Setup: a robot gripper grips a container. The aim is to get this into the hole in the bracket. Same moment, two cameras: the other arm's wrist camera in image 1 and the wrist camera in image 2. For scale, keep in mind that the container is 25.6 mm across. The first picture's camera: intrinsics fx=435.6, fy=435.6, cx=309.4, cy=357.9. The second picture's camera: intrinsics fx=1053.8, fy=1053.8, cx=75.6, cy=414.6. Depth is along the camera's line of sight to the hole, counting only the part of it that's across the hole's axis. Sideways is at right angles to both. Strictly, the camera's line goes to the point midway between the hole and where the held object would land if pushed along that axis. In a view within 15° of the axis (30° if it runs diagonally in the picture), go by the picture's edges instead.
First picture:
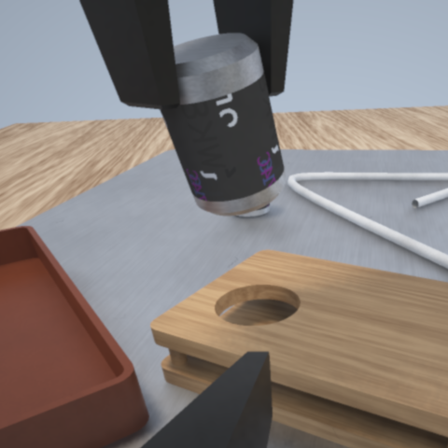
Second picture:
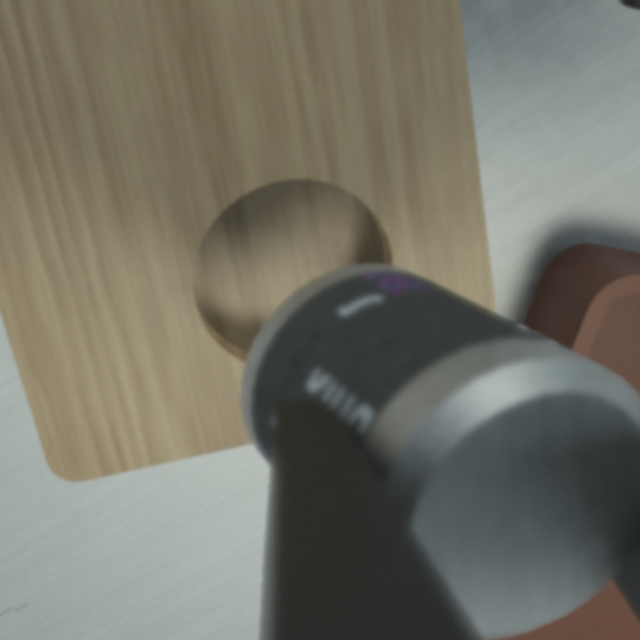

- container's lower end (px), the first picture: (242, 195)
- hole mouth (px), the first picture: (257, 303)
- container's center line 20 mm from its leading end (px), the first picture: (219, 117)
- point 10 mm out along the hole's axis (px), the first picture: (254, 274)
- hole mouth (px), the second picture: (292, 278)
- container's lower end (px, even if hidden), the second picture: (345, 374)
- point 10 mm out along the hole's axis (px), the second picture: (303, 300)
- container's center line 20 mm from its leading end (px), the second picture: (440, 446)
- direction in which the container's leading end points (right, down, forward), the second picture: [-0.21, -0.37, 0.91]
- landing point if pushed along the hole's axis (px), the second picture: (297, 285)
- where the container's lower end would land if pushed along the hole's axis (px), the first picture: (254, 303)
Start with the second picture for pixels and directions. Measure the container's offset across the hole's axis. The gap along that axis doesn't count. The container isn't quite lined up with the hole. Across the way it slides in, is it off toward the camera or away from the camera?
away
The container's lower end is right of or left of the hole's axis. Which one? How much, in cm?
0.0 cm
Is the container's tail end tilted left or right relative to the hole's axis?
right
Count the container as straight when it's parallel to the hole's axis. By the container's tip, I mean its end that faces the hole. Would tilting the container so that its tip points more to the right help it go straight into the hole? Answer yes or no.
yes
